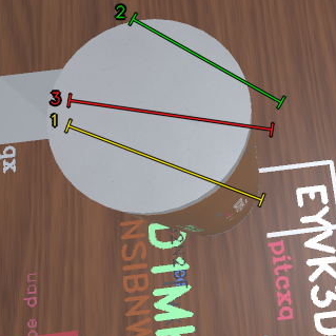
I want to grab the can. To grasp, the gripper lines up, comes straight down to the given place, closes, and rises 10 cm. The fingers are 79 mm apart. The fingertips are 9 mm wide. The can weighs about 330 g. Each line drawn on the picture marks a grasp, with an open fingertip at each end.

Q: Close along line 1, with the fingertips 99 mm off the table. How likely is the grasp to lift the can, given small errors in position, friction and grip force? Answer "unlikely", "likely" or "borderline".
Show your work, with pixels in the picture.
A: Open fingertips: (68, 125) and (261, 200)
Way in: clear.
The fingers overlap it by 23 mm from their tips.
Width at the pads: 64 mm
Once gripped, the pads press on it about 10° from head-on.
Weight: about 330 g
Center of mass: (186, 158), 11 mm horizontally from the middle of where it's gripped
The pads can hold that.
Answer: likely
